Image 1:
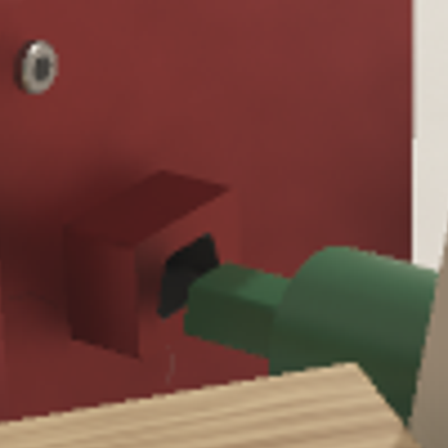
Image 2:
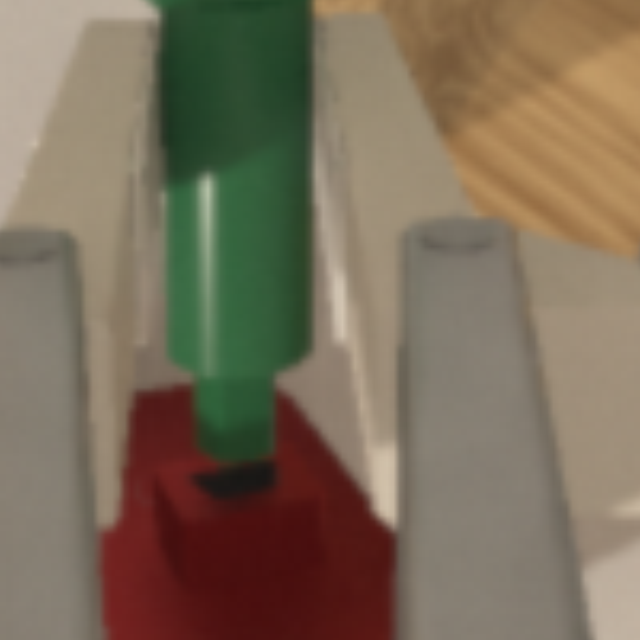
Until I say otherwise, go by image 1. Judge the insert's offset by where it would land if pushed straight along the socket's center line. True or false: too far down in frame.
True
